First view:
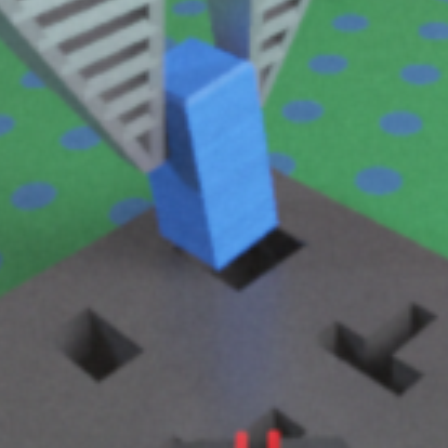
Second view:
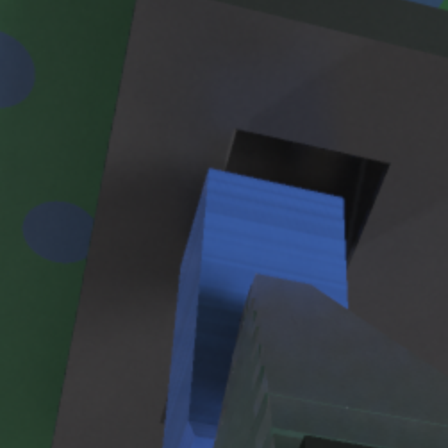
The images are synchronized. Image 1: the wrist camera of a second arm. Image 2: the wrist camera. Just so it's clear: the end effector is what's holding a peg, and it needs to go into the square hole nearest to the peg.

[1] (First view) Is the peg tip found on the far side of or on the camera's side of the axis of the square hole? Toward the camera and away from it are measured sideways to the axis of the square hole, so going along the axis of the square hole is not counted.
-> Far side
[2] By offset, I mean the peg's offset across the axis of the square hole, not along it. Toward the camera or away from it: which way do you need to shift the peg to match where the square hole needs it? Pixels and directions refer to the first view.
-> Toward
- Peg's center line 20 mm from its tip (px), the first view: (206, 160)
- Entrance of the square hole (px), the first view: (239, 246)
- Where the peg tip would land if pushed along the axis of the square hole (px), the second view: (258, 215)
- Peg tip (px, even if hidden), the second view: (259, 228)
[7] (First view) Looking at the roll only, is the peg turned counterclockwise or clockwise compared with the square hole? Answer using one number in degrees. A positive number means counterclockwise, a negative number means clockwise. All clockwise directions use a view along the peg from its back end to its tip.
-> 0
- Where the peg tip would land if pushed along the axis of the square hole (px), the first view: (220, 243)
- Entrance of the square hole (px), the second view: (290, 211)
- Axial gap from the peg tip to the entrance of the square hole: 2.9 mm
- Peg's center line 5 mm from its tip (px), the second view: (258, 253)
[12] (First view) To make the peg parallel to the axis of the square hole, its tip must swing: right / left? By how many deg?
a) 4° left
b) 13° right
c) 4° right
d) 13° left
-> a
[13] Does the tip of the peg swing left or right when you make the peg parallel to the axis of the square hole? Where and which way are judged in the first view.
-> Left
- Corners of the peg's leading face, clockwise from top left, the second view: (215, 171), (332, 197), (298, 280), (189, 258)
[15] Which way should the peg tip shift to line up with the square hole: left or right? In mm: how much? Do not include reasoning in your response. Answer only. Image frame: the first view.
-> 4.1 mm right
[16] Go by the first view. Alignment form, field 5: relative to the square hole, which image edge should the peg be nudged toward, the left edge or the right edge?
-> Right edge
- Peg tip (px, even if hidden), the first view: (219, 232)
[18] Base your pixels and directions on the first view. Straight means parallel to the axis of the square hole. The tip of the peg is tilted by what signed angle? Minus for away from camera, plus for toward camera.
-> -3°
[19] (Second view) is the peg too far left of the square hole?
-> yes
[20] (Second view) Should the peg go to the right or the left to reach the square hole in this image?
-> The right
